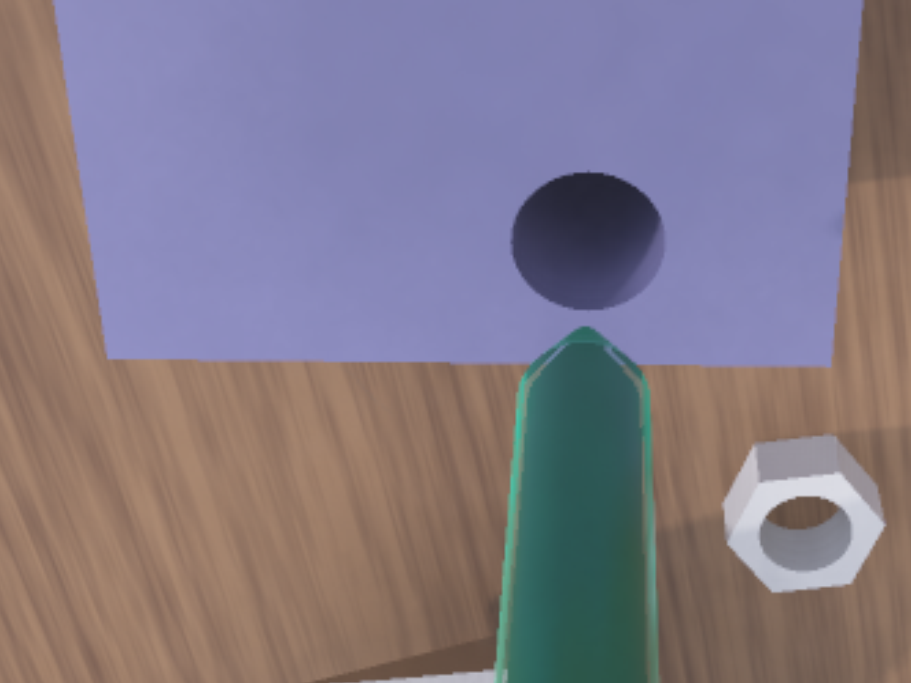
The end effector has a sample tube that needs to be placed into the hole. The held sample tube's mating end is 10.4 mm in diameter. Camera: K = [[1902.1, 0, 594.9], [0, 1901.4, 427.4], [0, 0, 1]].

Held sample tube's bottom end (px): (585, 340)
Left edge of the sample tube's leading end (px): (569, 339)
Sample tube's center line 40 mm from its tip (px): (577, 649)
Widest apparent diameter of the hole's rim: 154 px
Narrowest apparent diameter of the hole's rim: 137 px
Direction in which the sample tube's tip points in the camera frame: [0.01, -0.54, 0.84]
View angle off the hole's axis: 27 degrees
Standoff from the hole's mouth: 15.2 mm
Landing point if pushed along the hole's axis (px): (587, 254)
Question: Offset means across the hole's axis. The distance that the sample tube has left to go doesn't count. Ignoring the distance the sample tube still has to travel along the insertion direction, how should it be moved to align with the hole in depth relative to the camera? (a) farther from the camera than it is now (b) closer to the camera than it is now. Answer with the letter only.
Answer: b
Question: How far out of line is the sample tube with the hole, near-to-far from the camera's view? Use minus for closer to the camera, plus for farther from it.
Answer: +1.2 mm
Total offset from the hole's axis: 1.2 mm
